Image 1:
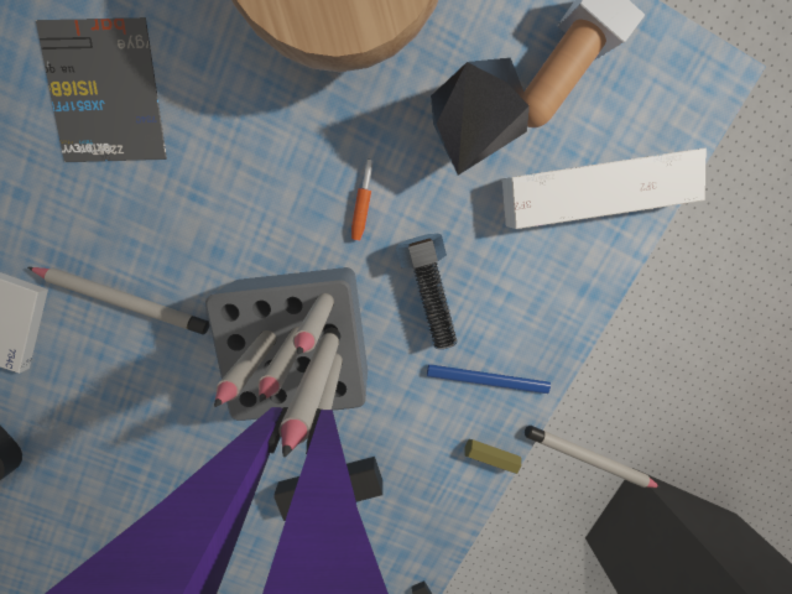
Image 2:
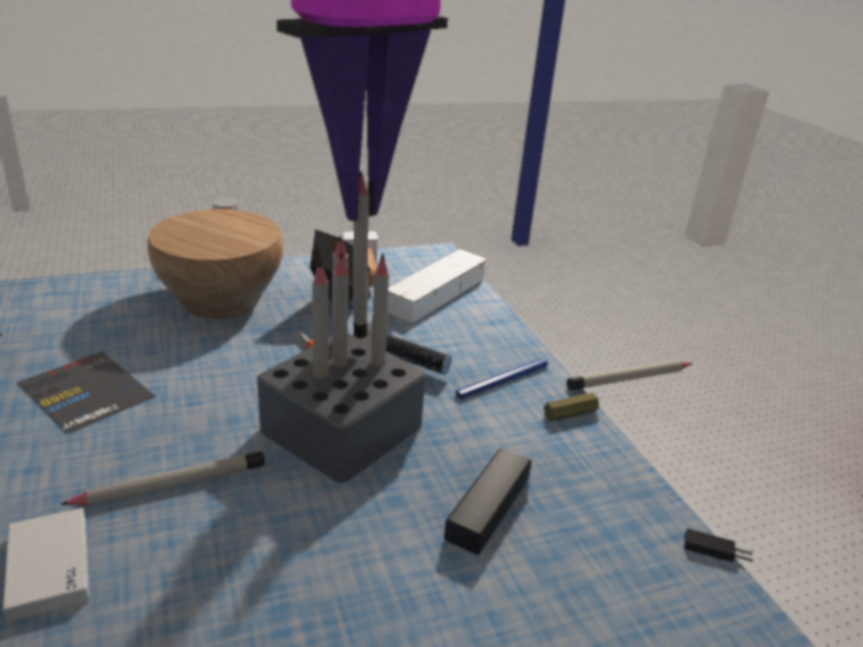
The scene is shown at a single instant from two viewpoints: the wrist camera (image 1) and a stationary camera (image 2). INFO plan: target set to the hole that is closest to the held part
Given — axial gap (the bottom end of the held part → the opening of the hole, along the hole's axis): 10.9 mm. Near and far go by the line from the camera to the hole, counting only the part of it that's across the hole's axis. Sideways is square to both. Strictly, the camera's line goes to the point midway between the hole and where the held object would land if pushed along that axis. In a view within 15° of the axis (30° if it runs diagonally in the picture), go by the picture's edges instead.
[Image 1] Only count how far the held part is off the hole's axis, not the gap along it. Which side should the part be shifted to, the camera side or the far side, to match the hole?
The far side, 2.5 mm.
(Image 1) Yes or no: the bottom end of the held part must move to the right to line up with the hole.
no
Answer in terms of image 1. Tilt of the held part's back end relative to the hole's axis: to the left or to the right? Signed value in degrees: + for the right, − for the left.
-1
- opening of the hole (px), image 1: [329, 332]
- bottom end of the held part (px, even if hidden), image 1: [332, 335]
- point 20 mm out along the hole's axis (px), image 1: [324, 344]
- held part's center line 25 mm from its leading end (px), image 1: [325, 351]
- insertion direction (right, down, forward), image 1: [-0.03, -0.23, 0.97]
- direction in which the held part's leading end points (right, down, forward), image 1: [-0.02, -0.22, 0.98]
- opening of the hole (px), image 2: [358, 352]
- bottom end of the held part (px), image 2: [360, 335]
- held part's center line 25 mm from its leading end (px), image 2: [360, 302]
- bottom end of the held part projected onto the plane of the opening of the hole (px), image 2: [359, 349]
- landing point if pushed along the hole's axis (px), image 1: [334, 329]
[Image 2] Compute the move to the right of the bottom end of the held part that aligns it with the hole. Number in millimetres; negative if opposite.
-1.0
